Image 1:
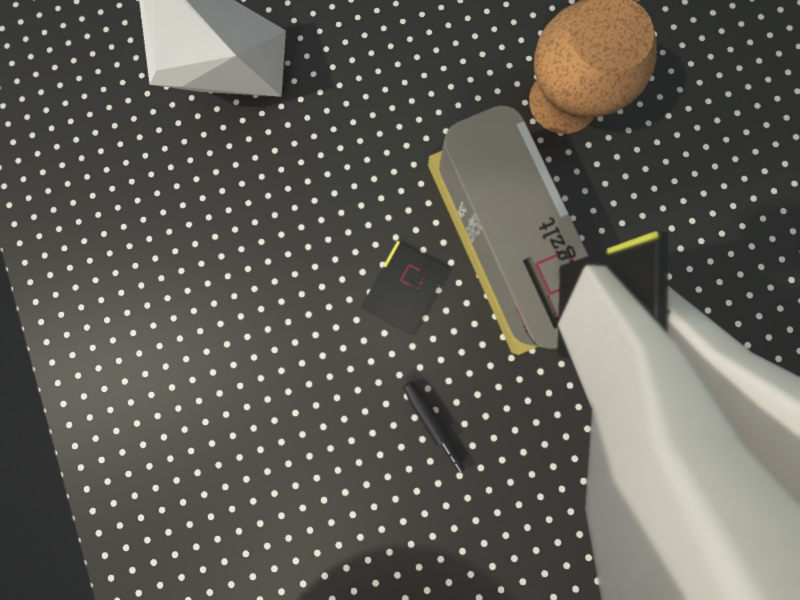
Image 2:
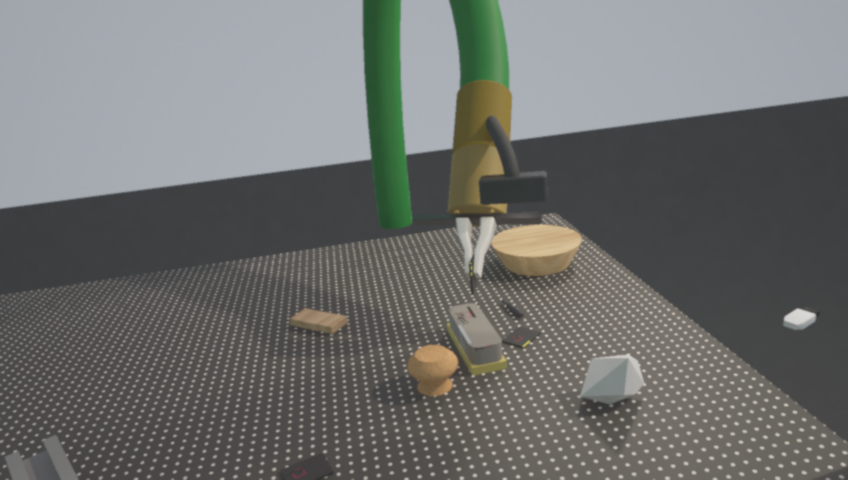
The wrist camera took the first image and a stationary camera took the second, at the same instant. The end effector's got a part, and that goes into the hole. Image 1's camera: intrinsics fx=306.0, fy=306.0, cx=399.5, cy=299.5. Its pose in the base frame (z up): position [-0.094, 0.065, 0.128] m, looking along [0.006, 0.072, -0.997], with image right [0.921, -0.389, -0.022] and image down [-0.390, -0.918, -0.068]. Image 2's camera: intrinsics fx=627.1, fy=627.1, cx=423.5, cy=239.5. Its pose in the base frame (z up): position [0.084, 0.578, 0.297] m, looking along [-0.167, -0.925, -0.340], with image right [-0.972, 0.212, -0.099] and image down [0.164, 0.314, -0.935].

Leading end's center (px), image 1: [562, 310]
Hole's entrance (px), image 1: [542, 292]
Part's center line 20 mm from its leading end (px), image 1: [612, 307]
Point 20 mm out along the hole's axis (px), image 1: [575, 285]
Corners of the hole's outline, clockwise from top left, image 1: [522, 260], [531, 256], [562, 325], [554, 328]
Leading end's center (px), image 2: [474, 289]
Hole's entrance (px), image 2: [471, 311]
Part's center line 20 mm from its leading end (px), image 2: [472, 270]
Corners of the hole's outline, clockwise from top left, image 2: [466, 306], [469, 306], [476, 317], [473, 317]
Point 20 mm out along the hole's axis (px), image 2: [469, 292]
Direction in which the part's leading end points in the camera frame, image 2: [0.10, 0.93, 0.34]
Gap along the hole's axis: 20 mm
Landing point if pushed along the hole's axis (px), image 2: [476, 308]
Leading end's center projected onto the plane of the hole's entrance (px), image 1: [531, 312]
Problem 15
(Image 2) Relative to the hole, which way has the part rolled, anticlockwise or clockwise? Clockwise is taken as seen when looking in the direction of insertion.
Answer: Clockwise
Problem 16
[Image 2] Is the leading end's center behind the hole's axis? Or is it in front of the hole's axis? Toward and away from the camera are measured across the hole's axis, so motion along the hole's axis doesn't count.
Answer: Behind
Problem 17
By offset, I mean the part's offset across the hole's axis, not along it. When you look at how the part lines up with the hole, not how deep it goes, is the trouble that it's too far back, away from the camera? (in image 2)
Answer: Yes
